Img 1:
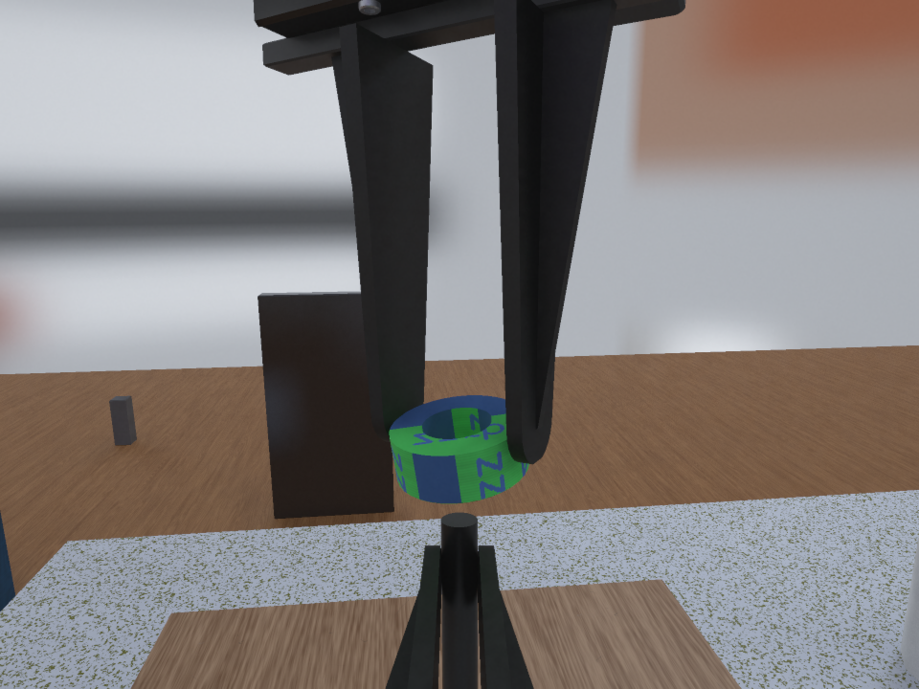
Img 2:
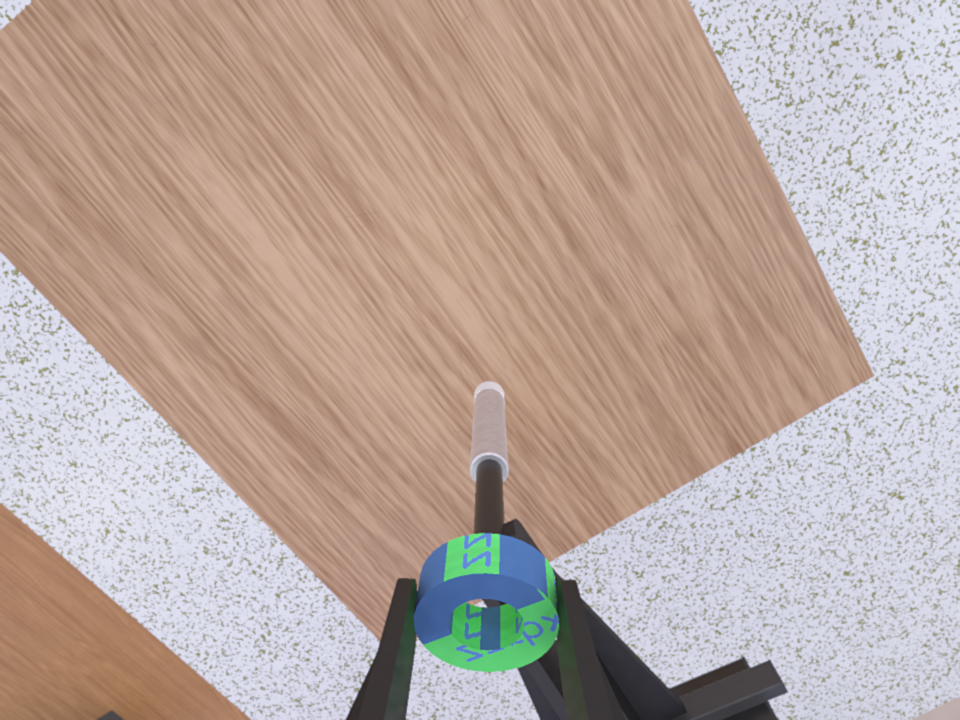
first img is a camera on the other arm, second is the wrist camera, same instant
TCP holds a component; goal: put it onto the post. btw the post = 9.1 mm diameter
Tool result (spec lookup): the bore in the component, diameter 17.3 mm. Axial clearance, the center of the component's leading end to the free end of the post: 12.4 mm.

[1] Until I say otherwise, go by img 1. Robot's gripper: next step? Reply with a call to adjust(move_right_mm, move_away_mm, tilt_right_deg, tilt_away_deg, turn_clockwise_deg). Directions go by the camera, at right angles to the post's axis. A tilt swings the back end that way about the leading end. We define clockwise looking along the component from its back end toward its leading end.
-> adjust(-1.0, -3.0, 7, 11, 0)
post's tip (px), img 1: (459, 519)
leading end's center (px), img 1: (463, 467)
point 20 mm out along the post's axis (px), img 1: (458, 440)
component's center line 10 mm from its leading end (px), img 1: (457, 431)
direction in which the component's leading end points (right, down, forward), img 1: [0.13, 0.94, 0.30]
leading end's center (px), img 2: (487, 583)
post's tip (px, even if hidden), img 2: (489, 564)
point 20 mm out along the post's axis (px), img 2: (489, 614)
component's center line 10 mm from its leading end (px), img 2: (486, 616)
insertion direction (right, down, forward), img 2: [0.01, -0.28, 0.96]
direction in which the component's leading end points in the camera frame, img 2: [0.03, -0.48, 0.88]
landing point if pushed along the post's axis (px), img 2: (487, 554)
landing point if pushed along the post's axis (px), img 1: (463, 514)
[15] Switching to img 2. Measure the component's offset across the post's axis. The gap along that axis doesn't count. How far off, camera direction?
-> 3.2 mm too close to the camera.
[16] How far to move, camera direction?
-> 3.2 mm away from the camera.
